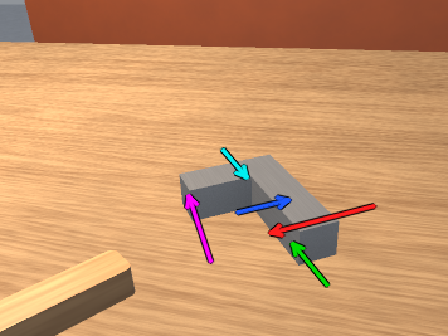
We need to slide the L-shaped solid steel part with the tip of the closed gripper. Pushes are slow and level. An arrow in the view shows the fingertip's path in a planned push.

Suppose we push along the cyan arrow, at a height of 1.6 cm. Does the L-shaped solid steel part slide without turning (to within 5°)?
Yes.
